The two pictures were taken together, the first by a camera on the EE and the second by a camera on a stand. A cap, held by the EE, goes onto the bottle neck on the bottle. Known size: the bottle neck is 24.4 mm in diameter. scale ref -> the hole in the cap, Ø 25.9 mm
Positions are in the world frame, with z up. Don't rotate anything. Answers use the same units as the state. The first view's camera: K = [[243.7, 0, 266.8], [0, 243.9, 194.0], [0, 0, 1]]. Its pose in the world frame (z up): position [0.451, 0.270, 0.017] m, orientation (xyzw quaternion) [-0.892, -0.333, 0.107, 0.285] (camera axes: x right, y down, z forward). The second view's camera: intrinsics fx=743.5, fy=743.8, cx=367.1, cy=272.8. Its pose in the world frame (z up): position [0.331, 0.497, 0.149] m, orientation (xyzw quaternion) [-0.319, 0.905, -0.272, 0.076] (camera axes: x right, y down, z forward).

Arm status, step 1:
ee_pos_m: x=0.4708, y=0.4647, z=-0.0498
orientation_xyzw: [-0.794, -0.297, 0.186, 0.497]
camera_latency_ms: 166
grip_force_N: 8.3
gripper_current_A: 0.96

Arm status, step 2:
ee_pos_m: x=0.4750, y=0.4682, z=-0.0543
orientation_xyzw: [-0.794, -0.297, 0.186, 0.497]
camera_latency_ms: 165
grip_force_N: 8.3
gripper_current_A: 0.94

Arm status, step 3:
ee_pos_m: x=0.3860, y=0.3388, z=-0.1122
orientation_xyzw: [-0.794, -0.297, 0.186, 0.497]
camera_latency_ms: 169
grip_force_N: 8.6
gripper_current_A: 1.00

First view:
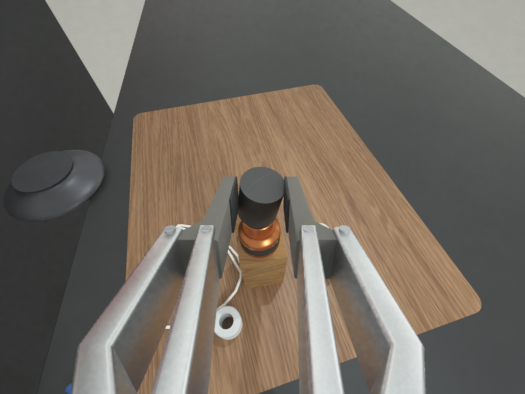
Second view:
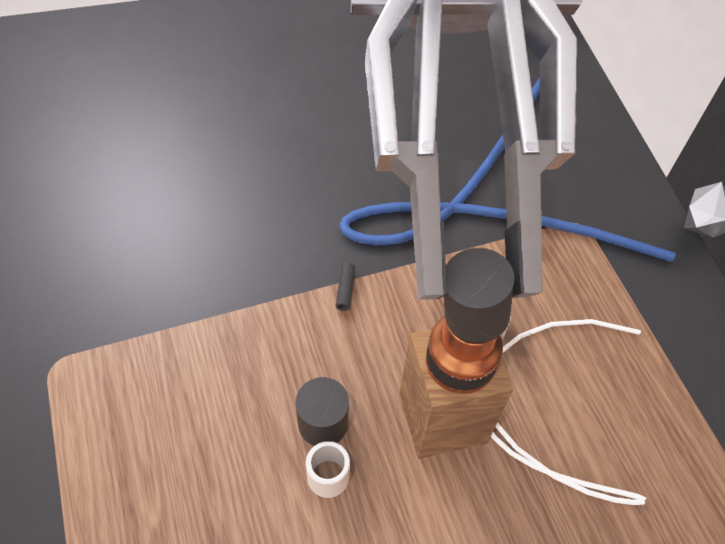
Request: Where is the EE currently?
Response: x=0.3860, y=0.3388, z=-0.1122
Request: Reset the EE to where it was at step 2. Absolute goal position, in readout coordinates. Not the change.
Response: x=0.4750, y=0.4682, z=-0.0543
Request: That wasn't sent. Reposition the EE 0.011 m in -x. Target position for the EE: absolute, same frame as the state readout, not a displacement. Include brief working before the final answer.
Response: Now at x=0.3860, y=0.3388, z=-0.1122
Move by x=-0.0110, y=0.0000, z=0.0000
x: 0.3860 - 0.0110 = 0.3750
y: 0.3388 + 0.0000 = 0.3388
z: -0.1122 + 0.0000 = -0.1122
=> x=0.3750, y=0.3388, z=-0.1122
